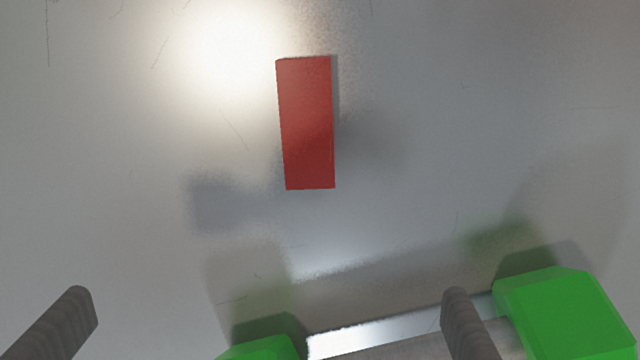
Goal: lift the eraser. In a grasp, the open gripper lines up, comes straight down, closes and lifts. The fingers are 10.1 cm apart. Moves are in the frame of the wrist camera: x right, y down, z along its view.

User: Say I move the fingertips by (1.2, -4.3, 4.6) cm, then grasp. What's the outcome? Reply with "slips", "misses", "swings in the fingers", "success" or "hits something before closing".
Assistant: success

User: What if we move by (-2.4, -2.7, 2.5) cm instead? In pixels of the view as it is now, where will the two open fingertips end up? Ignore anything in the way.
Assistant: (69, 207) and (351, 207)

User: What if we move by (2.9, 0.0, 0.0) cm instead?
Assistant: (195, 305) and (541, 307)
